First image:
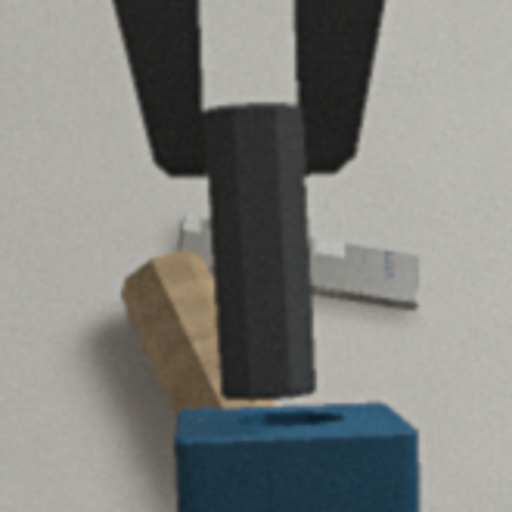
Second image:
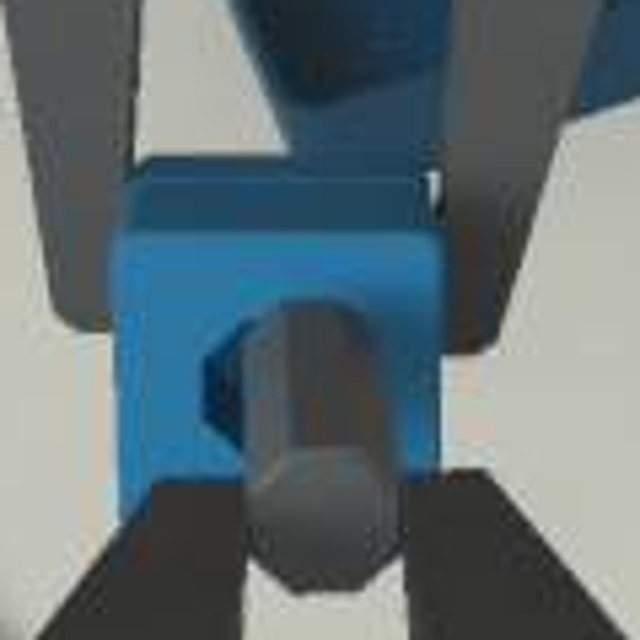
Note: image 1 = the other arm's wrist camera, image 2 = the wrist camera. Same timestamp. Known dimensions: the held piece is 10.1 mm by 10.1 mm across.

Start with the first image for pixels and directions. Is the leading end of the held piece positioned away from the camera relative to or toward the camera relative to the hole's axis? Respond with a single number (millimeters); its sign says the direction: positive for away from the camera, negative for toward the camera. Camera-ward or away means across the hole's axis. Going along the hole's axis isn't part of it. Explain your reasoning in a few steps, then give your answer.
The first image: tip at (268, 395), hole at (290, 418)
The second image: tip at (311, 359), hole at (278, 390)
Let g be the gap along the axis, d the offset away from the first image's camera, and s the offset to the right in the first image
s ≈ -2.3 mm
In the first image it looks 2.6 mm out along the axis: 0.99 g + 0.13 d = 2.6
In the second image it looks -2.4 mm out along the axis: 0.36 g + 0.93 d - 0.02 s = -2.4
Solving: g = 3.1 mm, d = -3.8 mm
So: -3.8
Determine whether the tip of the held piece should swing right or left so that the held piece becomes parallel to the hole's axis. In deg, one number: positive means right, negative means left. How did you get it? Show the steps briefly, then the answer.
Tip at (268, 395)
30 mm back along its center line: (251, 108)
If it were straight, that would be at (259, 108)
The difference has a component of 7.1 px left
At about 9.64 px/mm, that's 7.1 / 9.64 = 0.7 mm
Its rear end leans asin(0.7 / 30) = 1° that way, so its tip points right
So: -1
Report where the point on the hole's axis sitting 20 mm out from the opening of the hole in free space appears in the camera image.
(284, 235)
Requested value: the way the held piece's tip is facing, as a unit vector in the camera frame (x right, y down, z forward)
[0.05, 0.99, 0.15]
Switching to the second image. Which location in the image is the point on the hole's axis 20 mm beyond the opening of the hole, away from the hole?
(275, 495)
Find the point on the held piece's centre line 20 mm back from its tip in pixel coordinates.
(319, 463)
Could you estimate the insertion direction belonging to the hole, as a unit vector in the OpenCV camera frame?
[-0.05, -0.32, 0.95]
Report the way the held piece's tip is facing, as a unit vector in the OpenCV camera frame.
[-0.07, -0.32, 0.94]
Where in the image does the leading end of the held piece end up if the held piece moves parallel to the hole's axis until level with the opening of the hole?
(311, 345)
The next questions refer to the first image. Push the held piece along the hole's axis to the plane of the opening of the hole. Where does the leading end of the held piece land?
(269, 424)
